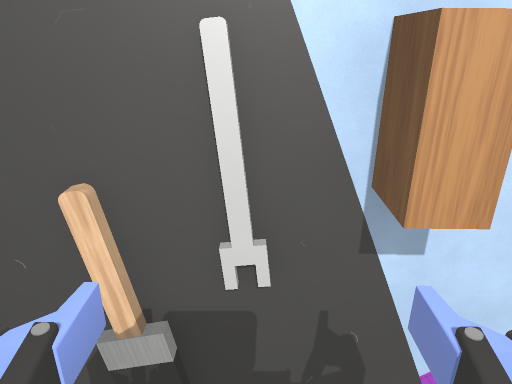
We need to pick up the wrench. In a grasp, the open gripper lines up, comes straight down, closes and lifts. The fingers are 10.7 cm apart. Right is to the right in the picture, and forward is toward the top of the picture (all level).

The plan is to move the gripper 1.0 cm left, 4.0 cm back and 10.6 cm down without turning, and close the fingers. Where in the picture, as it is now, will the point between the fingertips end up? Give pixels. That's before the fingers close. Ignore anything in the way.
(242, 248)

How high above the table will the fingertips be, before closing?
0.5 cm

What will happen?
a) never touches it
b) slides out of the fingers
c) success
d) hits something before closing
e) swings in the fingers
c
